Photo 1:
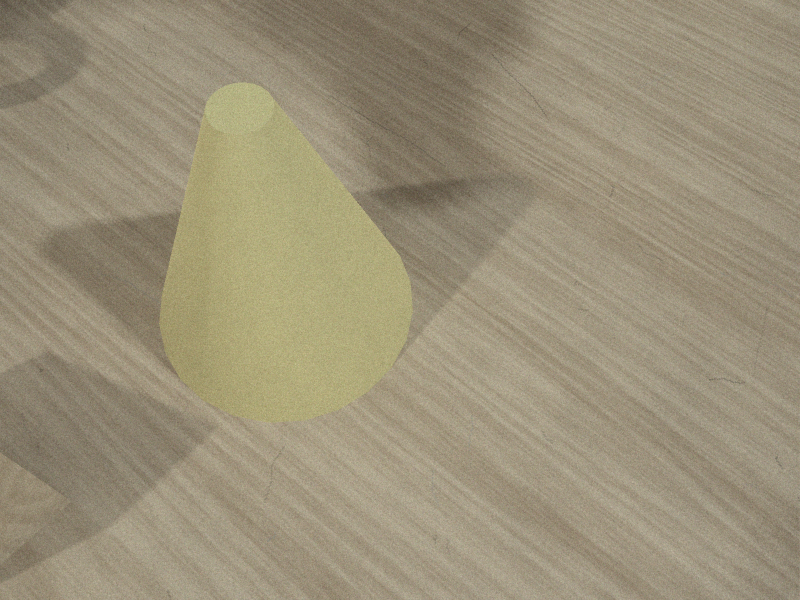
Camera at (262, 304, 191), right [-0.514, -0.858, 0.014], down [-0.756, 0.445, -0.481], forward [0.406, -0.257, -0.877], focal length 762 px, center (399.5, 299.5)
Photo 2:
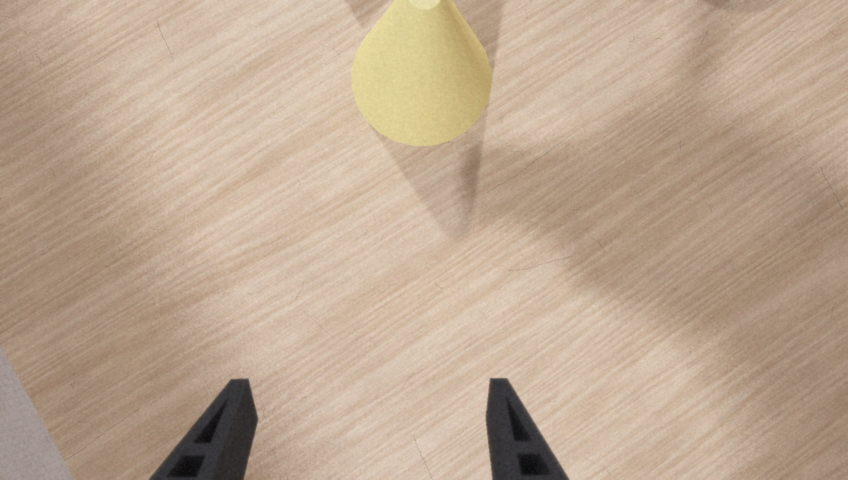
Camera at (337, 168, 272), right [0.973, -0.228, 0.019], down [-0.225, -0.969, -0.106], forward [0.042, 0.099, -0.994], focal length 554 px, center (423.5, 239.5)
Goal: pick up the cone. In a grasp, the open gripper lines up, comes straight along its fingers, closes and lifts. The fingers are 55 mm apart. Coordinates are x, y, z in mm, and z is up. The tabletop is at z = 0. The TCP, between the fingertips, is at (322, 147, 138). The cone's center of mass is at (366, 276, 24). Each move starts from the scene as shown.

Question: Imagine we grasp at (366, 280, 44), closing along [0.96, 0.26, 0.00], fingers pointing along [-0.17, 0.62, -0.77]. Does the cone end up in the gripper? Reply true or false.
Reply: true

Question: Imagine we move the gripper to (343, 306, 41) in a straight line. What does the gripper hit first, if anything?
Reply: The cone

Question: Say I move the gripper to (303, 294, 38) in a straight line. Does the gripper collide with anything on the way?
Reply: No.

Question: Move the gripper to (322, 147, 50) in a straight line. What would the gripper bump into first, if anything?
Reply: Nothing
